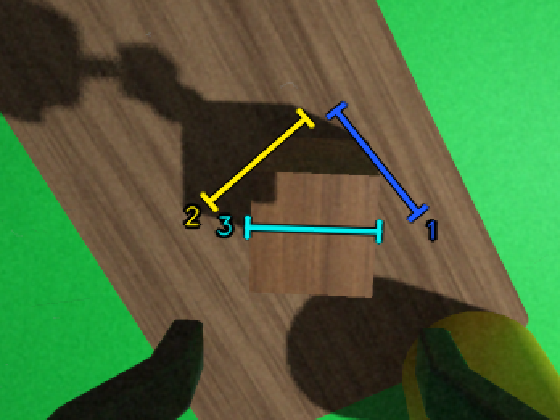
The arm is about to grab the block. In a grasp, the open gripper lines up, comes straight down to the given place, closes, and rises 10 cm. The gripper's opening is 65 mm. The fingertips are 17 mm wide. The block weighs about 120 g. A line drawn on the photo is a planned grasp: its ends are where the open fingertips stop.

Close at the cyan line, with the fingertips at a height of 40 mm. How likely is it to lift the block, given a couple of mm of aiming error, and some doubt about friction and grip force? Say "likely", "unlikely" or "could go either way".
likely
